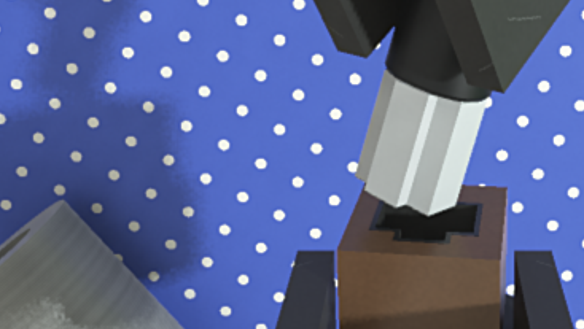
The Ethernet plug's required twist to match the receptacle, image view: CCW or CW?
CCW

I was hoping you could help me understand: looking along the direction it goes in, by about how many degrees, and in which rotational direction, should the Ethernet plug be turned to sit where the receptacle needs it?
27° counterclockwise

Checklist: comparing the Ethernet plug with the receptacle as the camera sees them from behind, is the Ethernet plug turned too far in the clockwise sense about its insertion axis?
Yes

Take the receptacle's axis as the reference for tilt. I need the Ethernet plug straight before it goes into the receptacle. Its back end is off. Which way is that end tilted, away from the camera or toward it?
Away from the camera.

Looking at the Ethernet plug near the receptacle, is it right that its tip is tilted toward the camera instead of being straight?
Yes

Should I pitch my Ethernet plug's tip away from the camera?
Yes.

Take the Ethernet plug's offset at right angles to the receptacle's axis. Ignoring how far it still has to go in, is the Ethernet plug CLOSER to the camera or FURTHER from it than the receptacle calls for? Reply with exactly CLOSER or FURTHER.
FURTHER

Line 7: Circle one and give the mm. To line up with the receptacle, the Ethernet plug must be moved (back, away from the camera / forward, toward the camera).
Forward, toward the camera, 1.1 mm

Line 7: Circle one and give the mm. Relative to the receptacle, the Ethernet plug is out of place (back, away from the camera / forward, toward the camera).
Back, away from the camera, 1.1 mm

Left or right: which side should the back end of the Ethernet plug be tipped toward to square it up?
Left

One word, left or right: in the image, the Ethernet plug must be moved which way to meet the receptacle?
right

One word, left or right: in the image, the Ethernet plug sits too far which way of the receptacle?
left
